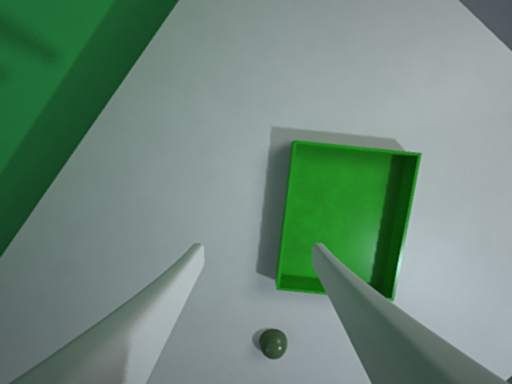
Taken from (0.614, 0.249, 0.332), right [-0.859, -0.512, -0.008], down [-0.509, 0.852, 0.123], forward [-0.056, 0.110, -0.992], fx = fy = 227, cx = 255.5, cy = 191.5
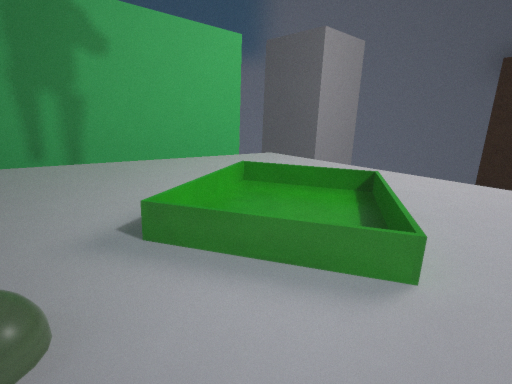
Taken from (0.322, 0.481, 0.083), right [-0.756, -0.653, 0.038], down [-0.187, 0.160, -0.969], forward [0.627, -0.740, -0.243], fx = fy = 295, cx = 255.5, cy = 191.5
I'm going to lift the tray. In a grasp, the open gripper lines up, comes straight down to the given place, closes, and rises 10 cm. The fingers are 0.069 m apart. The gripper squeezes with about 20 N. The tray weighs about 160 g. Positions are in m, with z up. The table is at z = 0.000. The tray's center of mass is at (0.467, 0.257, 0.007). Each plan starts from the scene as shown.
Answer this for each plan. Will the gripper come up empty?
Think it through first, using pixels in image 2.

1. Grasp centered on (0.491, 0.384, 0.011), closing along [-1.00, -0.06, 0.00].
Open fingertips: (127, 215) and (190, 241)
Their height above the table: 0.011 m
Way in: clear.
The fingers overlap it by 0.017 m from their tips.
They meet a corner or a slope.
That's too steep for friction to hold.
Answer: Yes.

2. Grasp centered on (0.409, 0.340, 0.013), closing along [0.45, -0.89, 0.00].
Open fingertips: (287, 268) and (301, 222)
Their height above the table: 0.013 m
Way in: clear.
The fingers overlap it by 0.015 m from their tips.
Width at the pads: 0.003 m
Once gripped, the pads press on it head-on.
Weight: about 160 g
Center of mass: (291, 203), 0.105 m horizontally from the middle of where it's gripped
The pads can hold that.
Answer: No.

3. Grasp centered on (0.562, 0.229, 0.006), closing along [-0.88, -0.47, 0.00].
Open fingertips: (212, 180) and (267, 185)
Their height above the table: 0.006 m
Way in: clear.
The fingers overlap it by 0.022 m from their tips.
Width at the pads: 0.004 m
Once gripped, the pads press on it head-on.
Weight: about 160 g
Center of mass: (291, 203), 0.105 m horizontally from the middle of where it's gripped
The pads can hold that.
Answer: No.

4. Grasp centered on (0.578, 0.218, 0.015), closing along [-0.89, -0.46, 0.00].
Open fingertips: (211, 170) and (263, 175)
Their height above the table: 0.015 m
Way in: clear.
The fingers overlap it by 0.013 m from their tips.
Width at the pads: 0.003 m
Once gripped, the pads press on it head-on.
Weight: about 160 g
Center of mass: (291, 203), 0.117 m horizontally from the middle of where it's gripped
The pads can hold that.
Answer: No.

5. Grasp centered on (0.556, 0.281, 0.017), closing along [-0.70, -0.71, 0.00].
Open fingertips: (176, 180) and (242, 181)
Their height above the table: 0.017 m
Way in: clear.
The fingers overlap it by 0.011 m from their tips.
They meet a corner or a slope.
That's too steep for friction to hold.
Answer: Yes.

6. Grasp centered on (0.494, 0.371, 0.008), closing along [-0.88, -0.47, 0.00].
Open fingertips: (126, 219) and (216, 230)
Their height above the table: 0.008 m
Way in: clear.
The fingers overlap it by 0.020 m from their tips.
Width at the pads: 0.003 m
Once gripped, the pads press on it head-on.
Weight: about 160 g
Center of mass: (291, 203), 0.123 m horizontally from the middle of where it's gripped
The pads can hold that.
Answer: No.
